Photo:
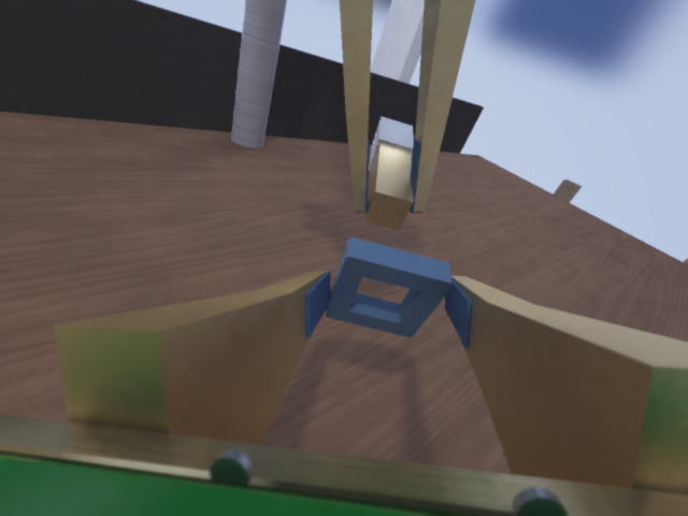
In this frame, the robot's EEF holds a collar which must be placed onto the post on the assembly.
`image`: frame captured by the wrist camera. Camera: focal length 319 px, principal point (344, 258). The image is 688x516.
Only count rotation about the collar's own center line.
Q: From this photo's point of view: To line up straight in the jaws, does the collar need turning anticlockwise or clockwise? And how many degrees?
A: anticlockwise, 18 degrees
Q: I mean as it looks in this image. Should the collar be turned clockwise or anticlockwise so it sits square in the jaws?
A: anticlockwise
